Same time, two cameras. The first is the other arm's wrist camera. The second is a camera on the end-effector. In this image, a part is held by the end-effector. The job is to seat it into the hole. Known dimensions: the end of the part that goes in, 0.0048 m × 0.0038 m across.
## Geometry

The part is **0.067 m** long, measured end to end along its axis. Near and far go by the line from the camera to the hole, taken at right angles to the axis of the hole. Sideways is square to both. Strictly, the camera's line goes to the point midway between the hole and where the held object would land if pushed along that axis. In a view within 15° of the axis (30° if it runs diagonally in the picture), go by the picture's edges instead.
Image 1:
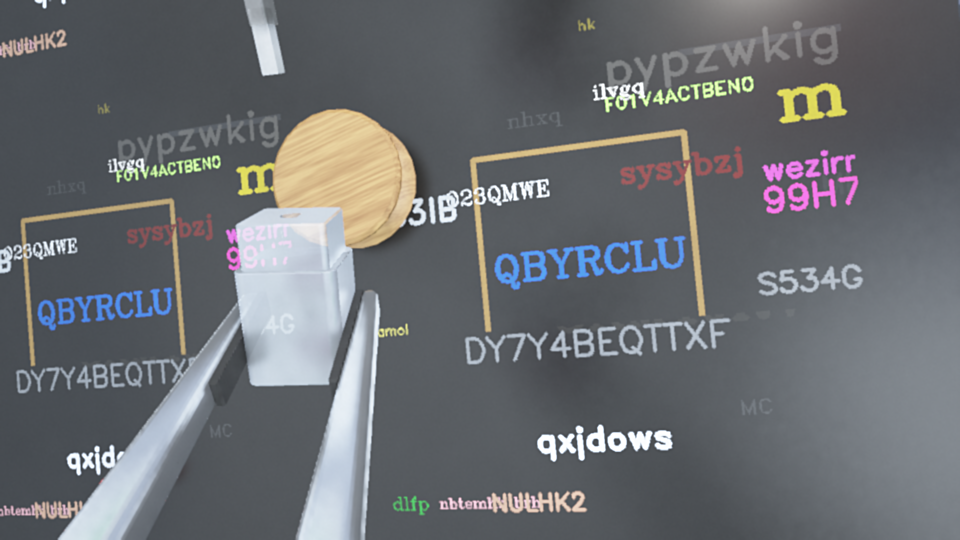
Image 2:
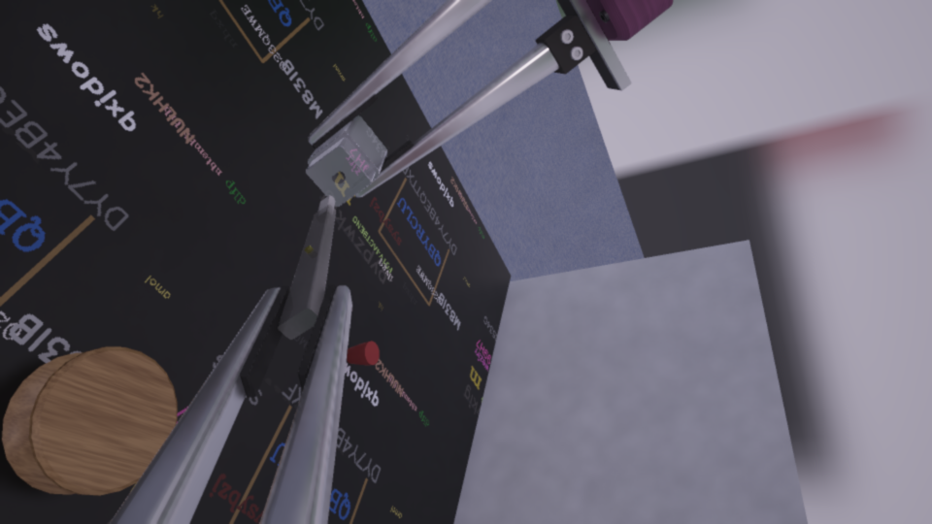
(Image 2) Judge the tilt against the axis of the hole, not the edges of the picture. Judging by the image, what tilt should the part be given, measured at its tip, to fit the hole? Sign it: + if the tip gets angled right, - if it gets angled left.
6°
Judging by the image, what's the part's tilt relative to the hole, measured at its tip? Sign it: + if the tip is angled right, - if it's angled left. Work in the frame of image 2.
-6°
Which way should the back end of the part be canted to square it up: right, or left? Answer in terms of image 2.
It should be canted left.
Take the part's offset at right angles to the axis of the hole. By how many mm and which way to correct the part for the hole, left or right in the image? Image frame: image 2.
0.7 mm left
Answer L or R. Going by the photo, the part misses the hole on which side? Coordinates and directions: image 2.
R
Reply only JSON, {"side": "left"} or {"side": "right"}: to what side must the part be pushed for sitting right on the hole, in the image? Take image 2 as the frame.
{"side": "left"}
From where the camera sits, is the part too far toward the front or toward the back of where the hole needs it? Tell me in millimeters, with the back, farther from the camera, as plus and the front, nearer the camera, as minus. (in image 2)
-4.1 mm
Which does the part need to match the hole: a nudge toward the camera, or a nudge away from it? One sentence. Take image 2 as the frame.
It needs a nudge away from the camera.
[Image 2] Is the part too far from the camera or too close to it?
Too close to the camera, by 4.1 mm.
